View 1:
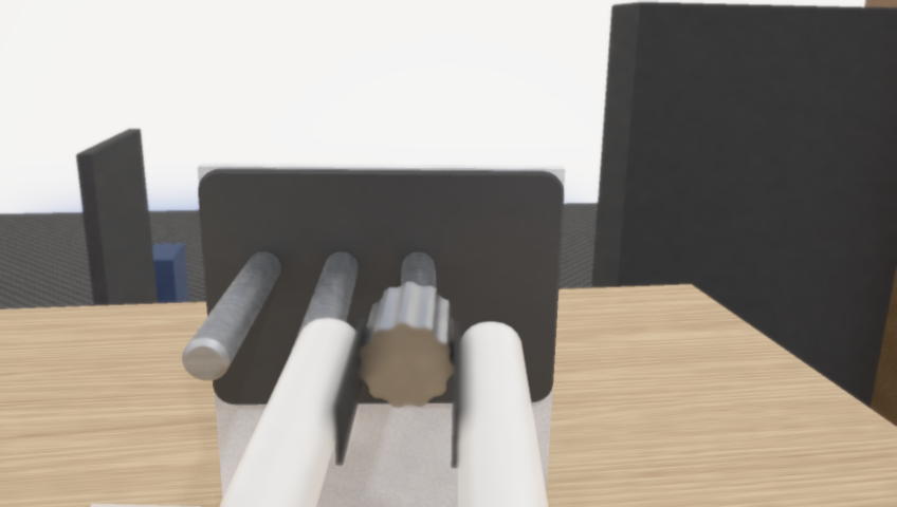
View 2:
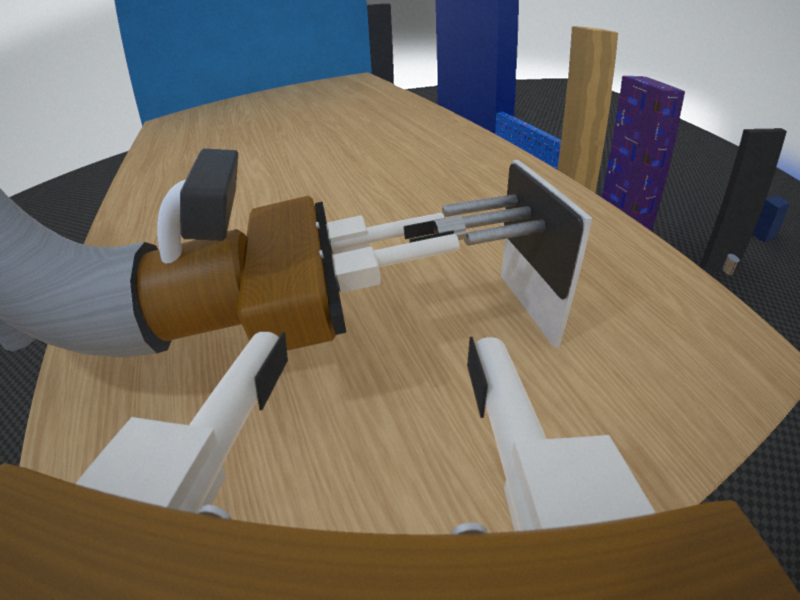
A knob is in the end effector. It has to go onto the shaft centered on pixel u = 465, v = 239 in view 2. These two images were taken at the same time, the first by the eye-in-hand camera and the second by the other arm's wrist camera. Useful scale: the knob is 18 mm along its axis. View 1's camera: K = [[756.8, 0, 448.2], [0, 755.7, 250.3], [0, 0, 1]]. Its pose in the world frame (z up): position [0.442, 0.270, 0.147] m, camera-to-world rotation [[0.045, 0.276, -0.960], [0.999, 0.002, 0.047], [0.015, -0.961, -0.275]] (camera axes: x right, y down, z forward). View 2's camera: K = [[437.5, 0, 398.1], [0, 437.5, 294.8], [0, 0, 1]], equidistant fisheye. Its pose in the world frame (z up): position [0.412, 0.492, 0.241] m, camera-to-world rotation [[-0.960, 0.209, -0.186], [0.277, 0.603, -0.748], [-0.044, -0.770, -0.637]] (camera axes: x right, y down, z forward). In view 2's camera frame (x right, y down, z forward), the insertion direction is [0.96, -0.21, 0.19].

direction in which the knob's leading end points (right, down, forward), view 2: [0.97, -0.22, 0.10]
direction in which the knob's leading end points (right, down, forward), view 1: [0.02, -0.33, 0.94]
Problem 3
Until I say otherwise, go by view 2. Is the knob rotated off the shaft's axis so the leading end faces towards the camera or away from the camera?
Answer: towards
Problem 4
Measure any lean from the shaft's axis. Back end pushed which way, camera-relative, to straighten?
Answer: Toward the camera.
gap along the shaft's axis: 2.1 mm
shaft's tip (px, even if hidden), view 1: (420, 361)
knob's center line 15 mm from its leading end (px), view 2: (440, 231)
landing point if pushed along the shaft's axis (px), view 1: (412, 317)
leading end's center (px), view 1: (412, 321)
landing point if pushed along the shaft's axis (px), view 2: (465, 226)
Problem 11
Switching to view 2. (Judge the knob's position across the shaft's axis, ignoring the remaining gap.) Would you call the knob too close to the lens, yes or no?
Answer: Yes
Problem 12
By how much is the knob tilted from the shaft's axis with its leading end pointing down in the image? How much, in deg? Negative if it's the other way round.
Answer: -1
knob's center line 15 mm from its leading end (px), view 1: (406, 359)
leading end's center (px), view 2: (462, 227)
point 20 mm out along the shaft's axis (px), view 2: (436, 244)
